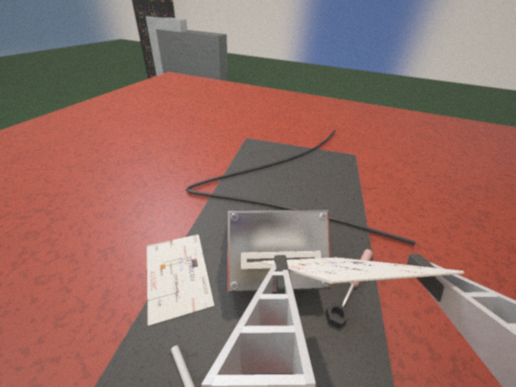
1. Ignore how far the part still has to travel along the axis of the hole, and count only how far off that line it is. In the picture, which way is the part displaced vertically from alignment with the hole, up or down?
Up
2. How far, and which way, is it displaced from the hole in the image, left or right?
6 mm right
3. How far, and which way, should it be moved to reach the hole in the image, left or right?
6 mm left
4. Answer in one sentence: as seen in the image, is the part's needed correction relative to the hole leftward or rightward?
Its needed correction is leftward.
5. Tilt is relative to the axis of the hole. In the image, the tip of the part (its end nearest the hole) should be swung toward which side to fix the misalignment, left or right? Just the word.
right
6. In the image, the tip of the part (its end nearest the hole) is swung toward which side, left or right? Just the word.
left
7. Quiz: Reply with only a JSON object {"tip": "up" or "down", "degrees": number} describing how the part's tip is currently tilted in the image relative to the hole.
{"tip": "down", "degrees": 5}
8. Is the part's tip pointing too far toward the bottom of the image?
Yes
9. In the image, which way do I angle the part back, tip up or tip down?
Tip up
